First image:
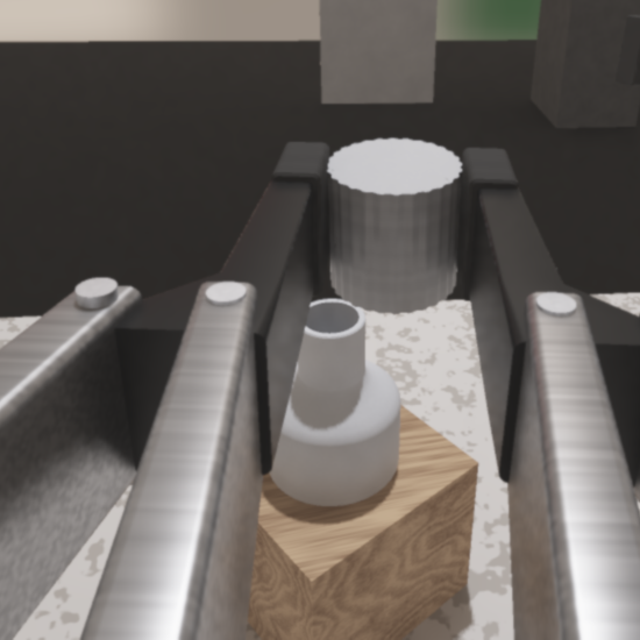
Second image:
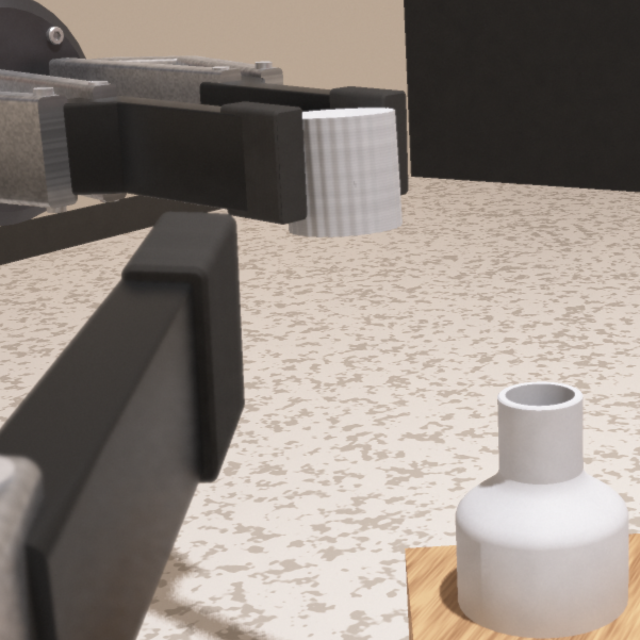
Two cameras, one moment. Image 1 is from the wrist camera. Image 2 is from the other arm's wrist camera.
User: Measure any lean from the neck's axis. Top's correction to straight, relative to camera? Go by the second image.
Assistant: 2° toward the camera.
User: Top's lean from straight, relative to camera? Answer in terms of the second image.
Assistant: 2° away from the camera.
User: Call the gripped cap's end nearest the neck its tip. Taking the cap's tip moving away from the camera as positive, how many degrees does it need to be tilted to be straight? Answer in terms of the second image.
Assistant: 2°
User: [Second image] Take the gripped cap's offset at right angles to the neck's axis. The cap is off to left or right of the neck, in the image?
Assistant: Left
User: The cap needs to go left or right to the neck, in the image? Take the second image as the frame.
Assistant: Right
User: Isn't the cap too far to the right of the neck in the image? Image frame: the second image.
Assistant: No
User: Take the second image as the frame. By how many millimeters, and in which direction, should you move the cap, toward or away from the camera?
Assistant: 12.5 mm toward the camera
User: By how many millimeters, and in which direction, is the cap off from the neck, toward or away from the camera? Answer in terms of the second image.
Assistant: 12.5 mm away from the camera
